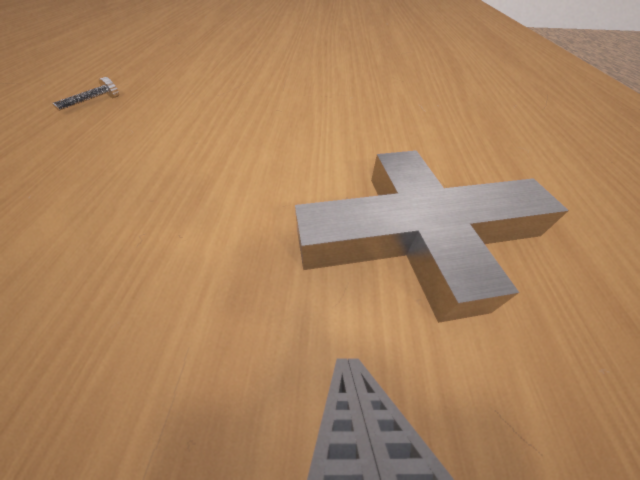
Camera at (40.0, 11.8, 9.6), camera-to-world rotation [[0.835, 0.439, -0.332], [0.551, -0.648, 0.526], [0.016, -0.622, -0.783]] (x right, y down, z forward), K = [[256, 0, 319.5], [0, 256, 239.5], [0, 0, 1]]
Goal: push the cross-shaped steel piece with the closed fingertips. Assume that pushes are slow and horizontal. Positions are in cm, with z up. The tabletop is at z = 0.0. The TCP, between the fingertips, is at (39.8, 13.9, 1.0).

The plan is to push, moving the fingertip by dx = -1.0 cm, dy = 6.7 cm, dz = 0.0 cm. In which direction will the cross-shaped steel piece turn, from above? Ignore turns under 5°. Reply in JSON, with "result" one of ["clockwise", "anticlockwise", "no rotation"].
{"result": "clockwise"}

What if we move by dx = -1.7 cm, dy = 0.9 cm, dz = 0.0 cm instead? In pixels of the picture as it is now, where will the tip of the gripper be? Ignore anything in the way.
(317, 312)

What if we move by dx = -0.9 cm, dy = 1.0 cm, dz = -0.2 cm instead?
(337, 324)

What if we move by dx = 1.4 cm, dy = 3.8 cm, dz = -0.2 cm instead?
(429, 296)

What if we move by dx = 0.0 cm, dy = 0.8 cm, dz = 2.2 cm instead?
(372, 315)
